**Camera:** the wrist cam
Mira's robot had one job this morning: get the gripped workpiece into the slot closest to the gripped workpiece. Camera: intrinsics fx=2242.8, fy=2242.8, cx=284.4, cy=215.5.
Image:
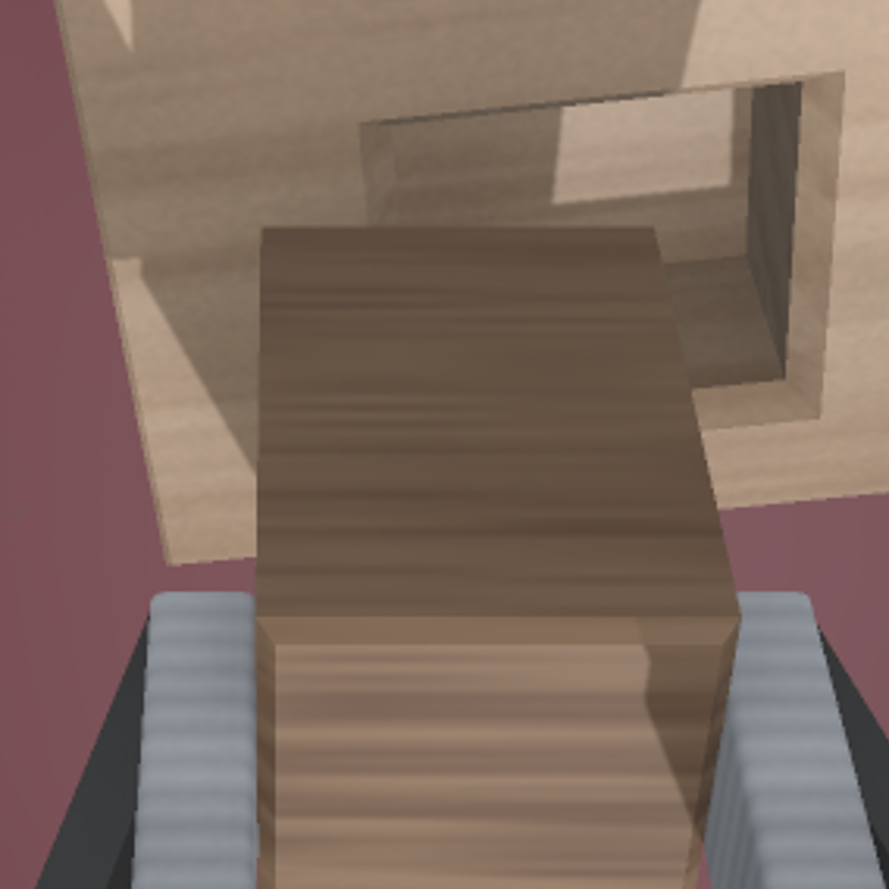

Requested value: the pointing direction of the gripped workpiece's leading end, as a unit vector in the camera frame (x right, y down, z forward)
[0.00, -0.59, 0.81]
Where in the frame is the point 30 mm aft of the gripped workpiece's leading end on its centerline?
(481, 731)
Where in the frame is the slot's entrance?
(603, 279)
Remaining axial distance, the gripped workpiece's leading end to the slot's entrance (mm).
1.3 mm
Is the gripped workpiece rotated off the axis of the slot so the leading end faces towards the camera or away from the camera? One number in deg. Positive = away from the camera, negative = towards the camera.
4
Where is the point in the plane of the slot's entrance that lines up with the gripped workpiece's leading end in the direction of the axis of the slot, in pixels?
(446, 354)
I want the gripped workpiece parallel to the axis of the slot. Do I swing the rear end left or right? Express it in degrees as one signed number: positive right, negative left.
2
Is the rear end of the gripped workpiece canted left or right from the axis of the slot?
Left
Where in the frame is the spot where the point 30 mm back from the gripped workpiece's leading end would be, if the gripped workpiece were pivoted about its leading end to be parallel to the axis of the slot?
(505, 751)
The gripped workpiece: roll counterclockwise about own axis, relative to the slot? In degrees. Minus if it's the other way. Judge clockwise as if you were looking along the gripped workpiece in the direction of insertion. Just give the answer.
-6
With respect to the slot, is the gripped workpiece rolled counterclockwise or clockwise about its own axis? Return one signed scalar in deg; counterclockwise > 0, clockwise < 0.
-6
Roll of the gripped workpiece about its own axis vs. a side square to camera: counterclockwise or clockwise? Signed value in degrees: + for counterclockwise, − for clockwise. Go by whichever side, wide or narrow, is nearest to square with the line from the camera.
-6
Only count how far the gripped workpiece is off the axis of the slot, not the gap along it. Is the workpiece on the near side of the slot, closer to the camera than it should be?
No
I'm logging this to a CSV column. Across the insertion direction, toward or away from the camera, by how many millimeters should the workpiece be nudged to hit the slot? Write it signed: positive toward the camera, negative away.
3.8
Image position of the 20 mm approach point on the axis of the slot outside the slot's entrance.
(659, 513)
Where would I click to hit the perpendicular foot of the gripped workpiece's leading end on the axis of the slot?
(606, 293)
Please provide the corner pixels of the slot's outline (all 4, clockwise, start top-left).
(393, 145), (810, 101), (791, 400), (419, 439)
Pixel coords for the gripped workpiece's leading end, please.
(448, 367)
